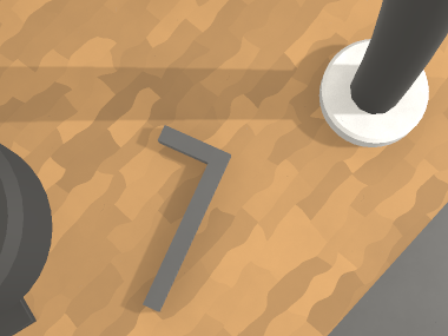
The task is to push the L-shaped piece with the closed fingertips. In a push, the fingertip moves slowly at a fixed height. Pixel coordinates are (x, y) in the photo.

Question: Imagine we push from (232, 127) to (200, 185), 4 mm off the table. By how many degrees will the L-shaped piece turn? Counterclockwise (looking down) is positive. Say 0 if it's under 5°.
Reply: 0
